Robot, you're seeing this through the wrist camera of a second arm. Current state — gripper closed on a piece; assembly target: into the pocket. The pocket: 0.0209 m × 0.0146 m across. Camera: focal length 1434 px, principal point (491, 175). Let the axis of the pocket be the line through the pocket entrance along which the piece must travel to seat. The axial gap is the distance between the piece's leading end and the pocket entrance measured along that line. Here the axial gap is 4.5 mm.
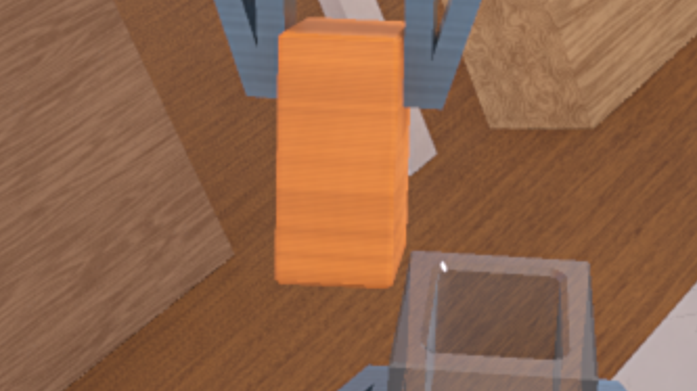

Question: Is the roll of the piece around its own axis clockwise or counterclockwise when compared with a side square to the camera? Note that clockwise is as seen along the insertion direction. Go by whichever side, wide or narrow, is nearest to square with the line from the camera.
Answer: Clockwise
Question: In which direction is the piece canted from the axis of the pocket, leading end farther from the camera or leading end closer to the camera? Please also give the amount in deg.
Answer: 11° closer
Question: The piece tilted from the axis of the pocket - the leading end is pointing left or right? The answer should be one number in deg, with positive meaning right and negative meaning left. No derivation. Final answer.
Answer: 0
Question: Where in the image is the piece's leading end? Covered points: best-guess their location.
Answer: (343, 264)
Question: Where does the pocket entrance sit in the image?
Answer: (497, 307)
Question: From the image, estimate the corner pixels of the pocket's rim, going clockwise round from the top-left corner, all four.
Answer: (438, 263), (560, 271), (563, 357), (425, 348)
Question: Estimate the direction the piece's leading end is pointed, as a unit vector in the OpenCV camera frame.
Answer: [-0.04, 0.98, 0.20]
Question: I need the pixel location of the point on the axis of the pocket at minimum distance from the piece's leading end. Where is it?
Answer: (499, 271)
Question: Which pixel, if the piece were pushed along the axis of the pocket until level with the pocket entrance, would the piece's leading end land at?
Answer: (343, 301)
